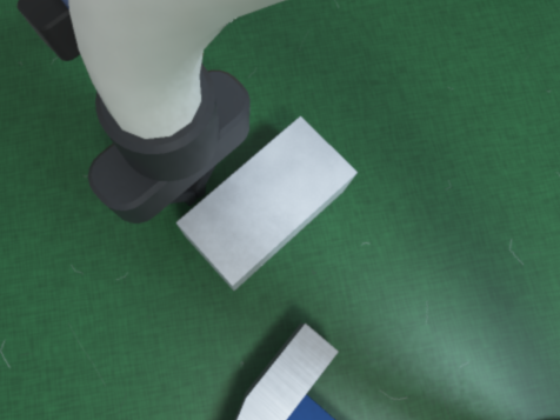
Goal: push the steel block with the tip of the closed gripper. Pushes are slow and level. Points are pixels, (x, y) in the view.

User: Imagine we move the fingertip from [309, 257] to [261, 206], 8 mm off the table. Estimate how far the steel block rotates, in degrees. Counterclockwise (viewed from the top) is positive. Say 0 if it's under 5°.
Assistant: 0
